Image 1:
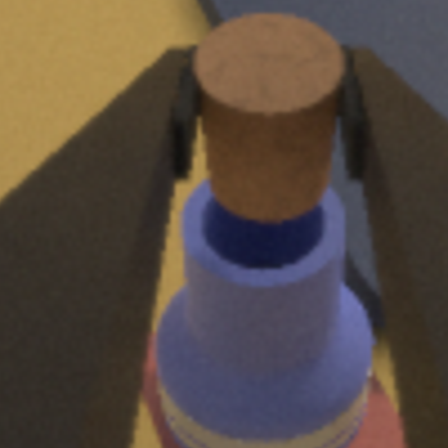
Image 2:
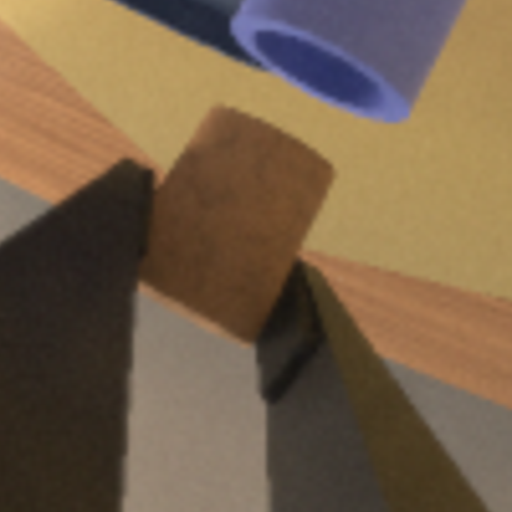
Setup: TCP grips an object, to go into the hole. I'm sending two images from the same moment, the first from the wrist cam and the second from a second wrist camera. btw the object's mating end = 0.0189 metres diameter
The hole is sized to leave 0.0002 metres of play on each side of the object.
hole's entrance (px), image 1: [263, 221]
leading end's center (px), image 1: [268, 176]
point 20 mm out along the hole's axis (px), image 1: [262, 135]
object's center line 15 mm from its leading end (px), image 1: [268, 106]
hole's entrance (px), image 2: [319, 71]
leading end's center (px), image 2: [272, 142]
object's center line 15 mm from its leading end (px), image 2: [213, 247]
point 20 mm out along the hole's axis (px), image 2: [243, 207]
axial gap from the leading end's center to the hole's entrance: 11 mm
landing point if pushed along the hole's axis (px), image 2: [314, 67]
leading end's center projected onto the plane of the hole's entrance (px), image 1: [268, 222]
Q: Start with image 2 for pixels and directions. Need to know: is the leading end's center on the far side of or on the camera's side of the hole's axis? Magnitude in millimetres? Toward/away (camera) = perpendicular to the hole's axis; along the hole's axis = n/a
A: 0 mm
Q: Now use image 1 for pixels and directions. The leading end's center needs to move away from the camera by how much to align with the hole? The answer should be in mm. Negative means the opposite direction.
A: 0
